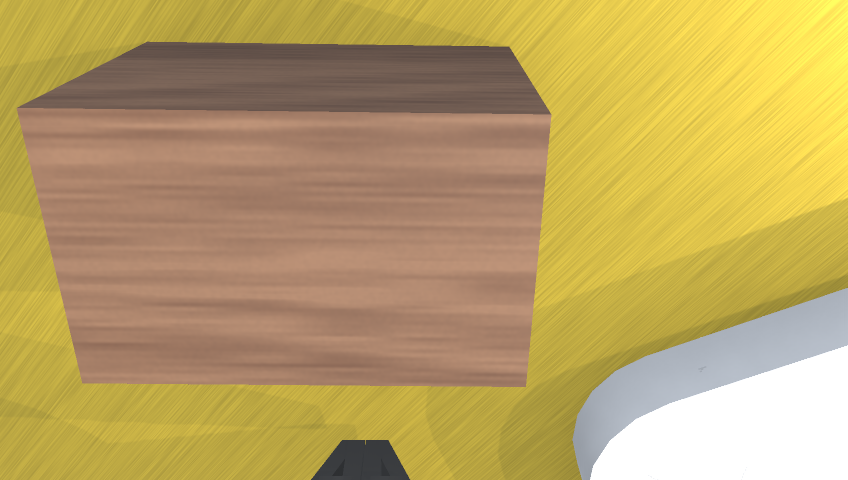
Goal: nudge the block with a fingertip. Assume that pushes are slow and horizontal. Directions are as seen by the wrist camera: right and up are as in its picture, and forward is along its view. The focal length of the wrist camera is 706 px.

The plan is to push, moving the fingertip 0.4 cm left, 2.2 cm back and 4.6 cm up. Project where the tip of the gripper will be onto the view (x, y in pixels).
[330, 219]

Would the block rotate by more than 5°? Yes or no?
No
